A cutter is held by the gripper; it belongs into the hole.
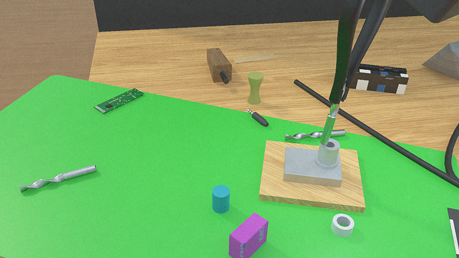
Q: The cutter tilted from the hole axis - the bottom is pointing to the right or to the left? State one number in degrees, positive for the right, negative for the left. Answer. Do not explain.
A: -5.1

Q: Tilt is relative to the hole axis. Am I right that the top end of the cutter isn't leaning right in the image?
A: No
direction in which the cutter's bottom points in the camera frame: [-0.13, 0.82, 0.55]
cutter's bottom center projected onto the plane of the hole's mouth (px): (323, 145)
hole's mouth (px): (329, 144)
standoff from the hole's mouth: 2.5 mm
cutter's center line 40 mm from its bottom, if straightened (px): (330, 109)
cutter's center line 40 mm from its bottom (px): (334, 108)
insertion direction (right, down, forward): [-0.02, 0.81, 0.59]

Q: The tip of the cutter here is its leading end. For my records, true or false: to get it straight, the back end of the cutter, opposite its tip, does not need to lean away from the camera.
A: True

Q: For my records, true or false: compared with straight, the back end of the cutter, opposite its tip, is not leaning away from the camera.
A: False
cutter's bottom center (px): (323, 143)
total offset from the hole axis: 7.3 mm
